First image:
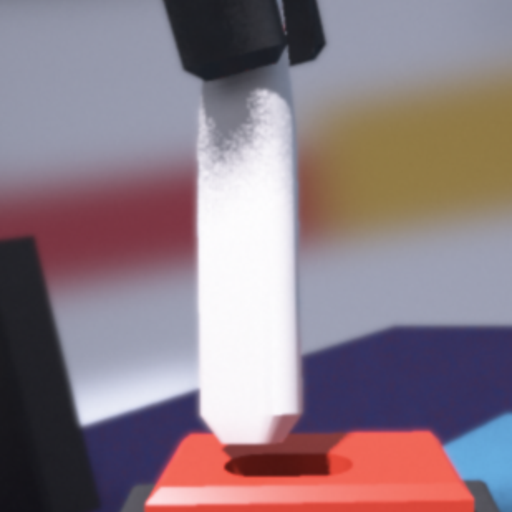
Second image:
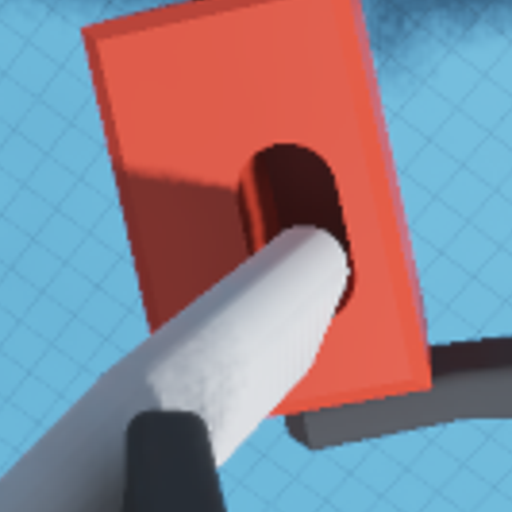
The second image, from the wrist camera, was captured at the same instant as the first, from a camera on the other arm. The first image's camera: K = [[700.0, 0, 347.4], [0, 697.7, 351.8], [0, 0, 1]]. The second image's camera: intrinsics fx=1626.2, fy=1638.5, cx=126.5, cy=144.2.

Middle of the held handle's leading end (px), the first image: (251, 442)
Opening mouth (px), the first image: (288, 464)
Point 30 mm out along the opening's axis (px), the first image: (286, 252)
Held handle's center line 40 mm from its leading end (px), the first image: (246, 166)
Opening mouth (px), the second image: (295, 234)
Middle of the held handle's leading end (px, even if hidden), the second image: (303, 294)
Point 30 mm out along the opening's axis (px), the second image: (273, 300)
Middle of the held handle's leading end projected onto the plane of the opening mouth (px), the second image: (305, 286)
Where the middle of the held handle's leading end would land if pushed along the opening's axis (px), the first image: (251, 464)

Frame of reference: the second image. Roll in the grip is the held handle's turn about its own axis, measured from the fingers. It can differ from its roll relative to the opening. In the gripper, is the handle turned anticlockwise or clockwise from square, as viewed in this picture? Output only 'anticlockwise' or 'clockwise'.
clockwise

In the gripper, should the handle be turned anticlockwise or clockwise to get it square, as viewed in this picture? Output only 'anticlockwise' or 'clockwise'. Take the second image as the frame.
anticlockwise

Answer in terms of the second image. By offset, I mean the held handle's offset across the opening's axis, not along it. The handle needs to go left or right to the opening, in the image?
Left

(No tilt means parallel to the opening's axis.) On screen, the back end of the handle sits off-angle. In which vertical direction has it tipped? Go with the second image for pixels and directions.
Down

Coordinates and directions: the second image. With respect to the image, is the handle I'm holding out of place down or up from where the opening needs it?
down

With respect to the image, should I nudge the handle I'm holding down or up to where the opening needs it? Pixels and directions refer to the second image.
up

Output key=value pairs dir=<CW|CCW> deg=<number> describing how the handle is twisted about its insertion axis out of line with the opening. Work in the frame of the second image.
dir=CW deg=35
